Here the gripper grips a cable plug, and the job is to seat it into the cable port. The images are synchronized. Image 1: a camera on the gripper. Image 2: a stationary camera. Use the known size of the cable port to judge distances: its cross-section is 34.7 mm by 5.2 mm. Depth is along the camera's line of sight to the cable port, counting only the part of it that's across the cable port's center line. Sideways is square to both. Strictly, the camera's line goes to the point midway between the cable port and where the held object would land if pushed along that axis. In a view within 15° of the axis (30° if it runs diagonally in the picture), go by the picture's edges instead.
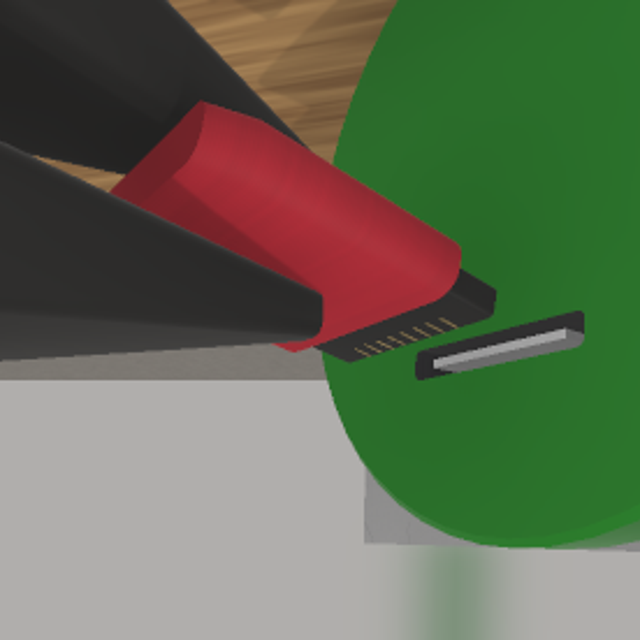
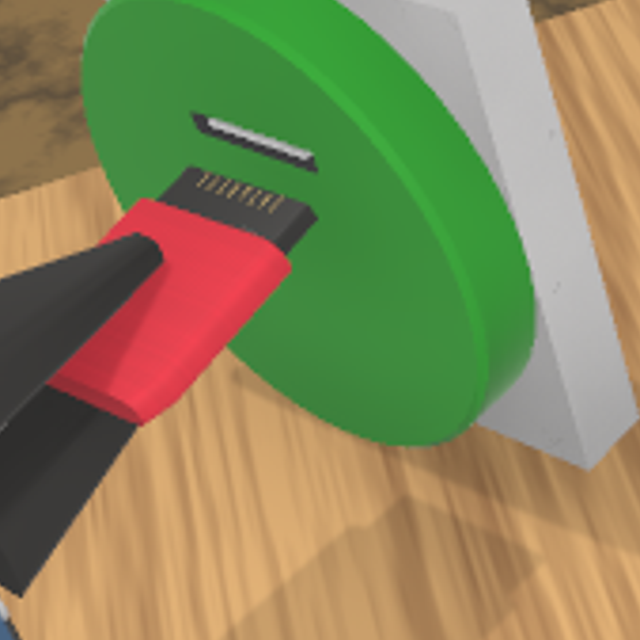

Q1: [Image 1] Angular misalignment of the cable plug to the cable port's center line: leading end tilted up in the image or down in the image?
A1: Down

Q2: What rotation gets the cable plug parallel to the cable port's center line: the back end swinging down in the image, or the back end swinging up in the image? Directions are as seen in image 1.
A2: Down

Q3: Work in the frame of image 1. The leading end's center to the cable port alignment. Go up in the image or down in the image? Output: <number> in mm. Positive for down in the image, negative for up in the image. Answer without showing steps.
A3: 0

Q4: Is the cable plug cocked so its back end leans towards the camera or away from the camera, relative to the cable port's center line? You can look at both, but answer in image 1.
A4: Away

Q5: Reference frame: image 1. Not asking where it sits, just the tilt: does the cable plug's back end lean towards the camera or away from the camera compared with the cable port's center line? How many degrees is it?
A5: Away, 4 degrees

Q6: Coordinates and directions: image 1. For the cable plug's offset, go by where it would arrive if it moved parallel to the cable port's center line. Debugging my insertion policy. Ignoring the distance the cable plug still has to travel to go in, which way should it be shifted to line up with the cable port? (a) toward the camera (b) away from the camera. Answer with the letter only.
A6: a

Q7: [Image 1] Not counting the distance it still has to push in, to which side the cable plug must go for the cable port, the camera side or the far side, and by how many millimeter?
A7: To the camera side, 9 mm.

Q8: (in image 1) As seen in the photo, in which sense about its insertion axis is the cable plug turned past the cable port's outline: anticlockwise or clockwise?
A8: anticlockwise

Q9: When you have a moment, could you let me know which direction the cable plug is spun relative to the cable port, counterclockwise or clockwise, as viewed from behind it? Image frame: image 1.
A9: Counterclockwise
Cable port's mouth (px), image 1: [490, 349]
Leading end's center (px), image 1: [415, 330]
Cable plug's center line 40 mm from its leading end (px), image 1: [190, 216]
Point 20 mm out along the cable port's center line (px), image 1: [395, 326]
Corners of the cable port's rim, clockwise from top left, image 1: [415, 351], [584, 308], [583, 345], [415, 381]
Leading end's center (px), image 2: [252, 191]
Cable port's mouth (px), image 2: [253, 141]
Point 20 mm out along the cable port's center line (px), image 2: [173, 202]
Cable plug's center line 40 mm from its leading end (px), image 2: [103, 354]
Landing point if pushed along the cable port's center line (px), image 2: [286, 164]
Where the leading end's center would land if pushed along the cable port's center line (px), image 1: [453, 339]

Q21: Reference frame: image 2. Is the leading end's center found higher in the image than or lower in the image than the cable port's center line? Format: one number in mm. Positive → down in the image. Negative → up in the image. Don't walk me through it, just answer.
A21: 7

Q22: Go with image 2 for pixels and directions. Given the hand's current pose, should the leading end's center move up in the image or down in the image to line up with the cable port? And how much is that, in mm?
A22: Up, 7 mm

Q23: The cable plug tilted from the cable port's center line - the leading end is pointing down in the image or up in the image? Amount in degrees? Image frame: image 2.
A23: Up, 9 degrees
